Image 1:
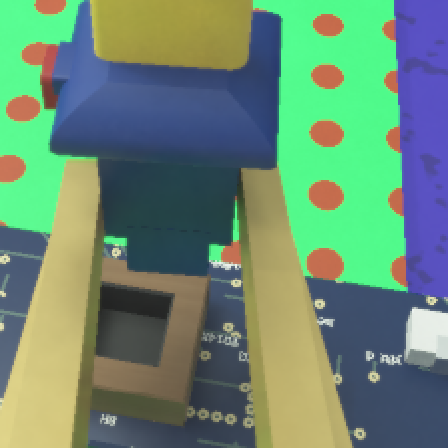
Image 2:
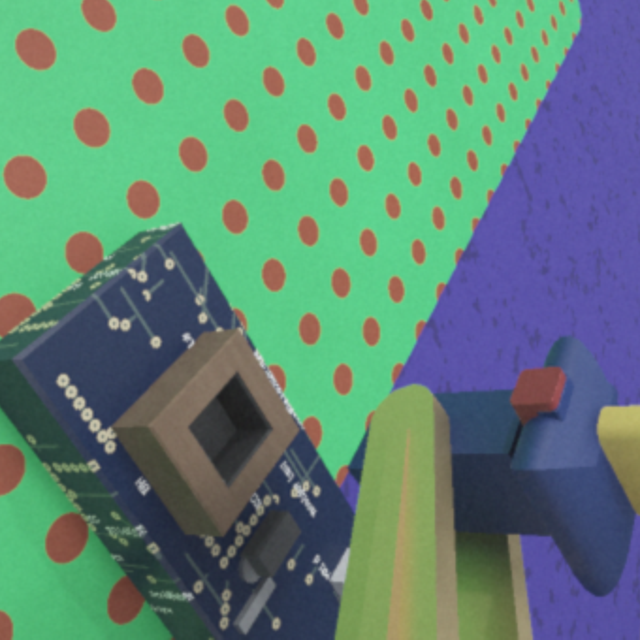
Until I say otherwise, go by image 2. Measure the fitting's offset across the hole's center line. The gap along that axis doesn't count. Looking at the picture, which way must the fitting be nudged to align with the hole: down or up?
Up
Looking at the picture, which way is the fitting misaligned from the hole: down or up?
Down
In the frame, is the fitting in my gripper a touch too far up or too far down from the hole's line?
down
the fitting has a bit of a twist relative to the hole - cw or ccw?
ccw
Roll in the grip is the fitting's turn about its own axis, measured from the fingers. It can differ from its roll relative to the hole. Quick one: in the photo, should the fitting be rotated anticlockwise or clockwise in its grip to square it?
It should be rotated anticlockwise in its grip.
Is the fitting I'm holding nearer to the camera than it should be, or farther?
It's farther than it should be.
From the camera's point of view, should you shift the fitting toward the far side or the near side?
The near side
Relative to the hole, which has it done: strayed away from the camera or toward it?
away
